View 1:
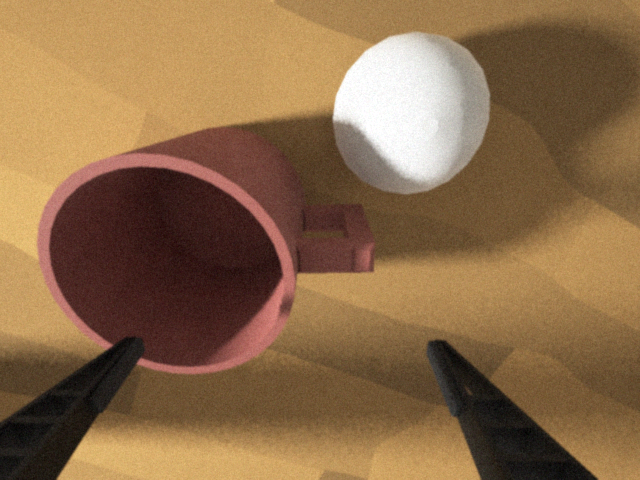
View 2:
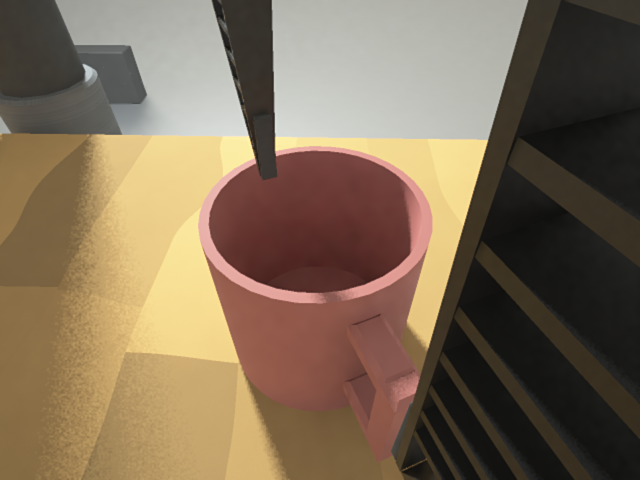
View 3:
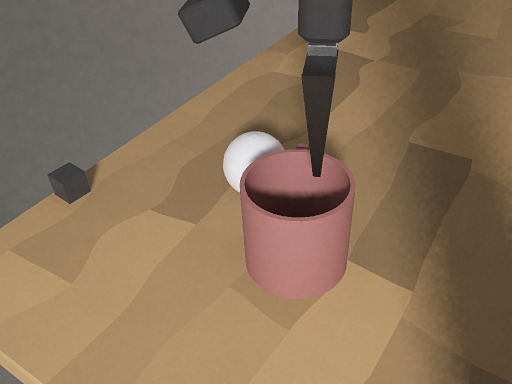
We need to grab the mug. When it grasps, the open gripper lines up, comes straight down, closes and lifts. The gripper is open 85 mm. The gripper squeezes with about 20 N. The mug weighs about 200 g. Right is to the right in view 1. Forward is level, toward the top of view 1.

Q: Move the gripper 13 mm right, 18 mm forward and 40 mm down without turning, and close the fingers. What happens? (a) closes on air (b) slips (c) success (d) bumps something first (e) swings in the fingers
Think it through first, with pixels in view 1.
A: Open fingertips: [219, 236] and [436, 238]
Their height above the table: 51 mm
Way in: clear.
The fingers overlap it by 27 mm from their tips.
Width at the pads: 31 mm
Once gripped, the pads press on it about 5° from head-on.
Weight: about 200 g
Center of mass: [226, 227], 44 mm horizontally from the middle of where it's gripped
The pads can hold that.
Answer: c

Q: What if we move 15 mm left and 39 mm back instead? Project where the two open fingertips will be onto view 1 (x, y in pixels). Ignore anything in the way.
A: [126, 429] and [368, 432]

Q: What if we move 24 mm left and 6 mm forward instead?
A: [58, 325] and [346, 328]

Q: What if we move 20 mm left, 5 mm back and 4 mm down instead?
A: [91, 345] and [357, 347]

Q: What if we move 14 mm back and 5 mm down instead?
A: [161, 367] and [416, 369]

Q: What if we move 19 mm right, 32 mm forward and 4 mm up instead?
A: [182, 254] and [525, 258]

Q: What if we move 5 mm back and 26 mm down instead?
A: [181, 305] and [404, 307]
